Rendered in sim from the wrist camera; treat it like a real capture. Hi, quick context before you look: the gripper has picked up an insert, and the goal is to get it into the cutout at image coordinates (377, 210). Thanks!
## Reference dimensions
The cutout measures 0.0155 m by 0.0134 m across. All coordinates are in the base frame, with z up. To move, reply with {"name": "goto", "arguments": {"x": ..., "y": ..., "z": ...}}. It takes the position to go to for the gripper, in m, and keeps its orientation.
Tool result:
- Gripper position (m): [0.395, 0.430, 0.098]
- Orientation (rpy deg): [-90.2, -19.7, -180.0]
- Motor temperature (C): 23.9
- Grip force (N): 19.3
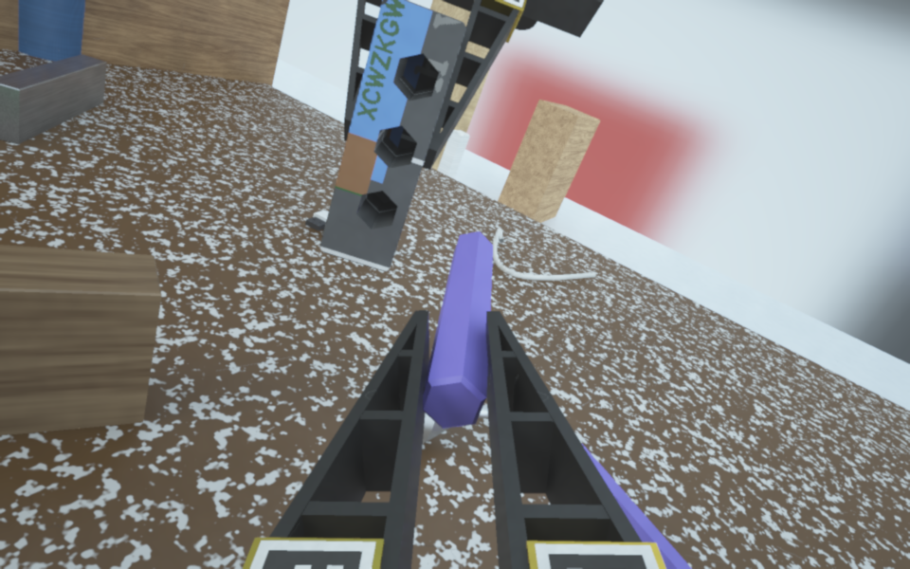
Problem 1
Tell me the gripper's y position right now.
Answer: 0.430
